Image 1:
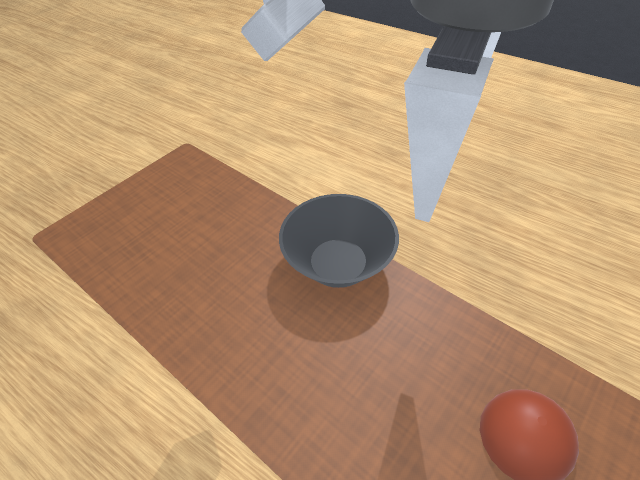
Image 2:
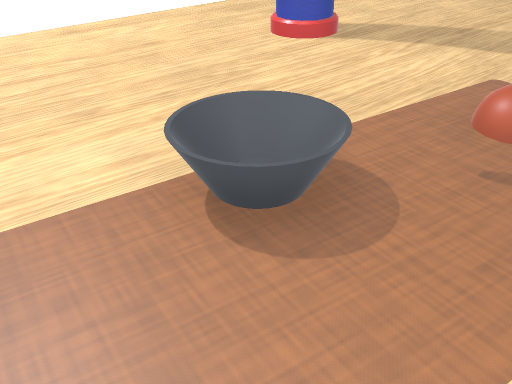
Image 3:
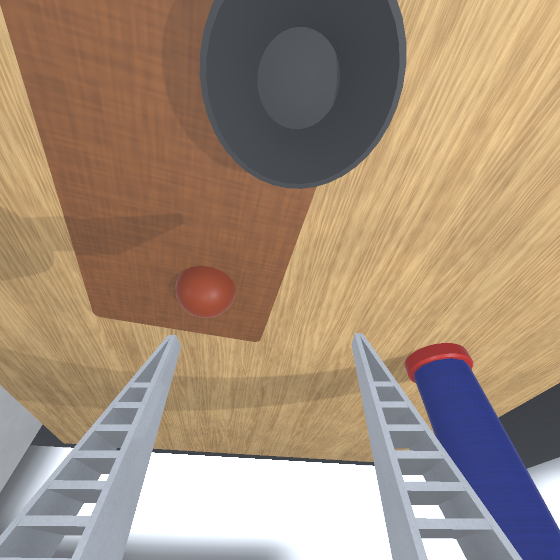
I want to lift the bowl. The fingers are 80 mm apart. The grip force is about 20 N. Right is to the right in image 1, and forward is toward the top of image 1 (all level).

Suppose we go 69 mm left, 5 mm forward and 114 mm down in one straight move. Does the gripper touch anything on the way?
No
